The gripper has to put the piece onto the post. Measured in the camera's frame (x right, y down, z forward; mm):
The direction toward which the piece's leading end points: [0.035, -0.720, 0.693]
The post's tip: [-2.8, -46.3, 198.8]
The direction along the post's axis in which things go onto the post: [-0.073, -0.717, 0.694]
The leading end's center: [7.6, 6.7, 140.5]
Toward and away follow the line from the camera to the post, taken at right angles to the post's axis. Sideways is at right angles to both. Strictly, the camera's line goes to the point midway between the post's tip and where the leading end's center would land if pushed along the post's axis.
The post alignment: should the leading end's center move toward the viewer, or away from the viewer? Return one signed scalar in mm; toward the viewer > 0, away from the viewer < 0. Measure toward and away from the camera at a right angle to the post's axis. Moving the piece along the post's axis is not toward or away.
-4.5
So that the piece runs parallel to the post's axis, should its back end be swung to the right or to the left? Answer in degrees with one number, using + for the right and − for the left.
6
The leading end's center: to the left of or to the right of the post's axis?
right
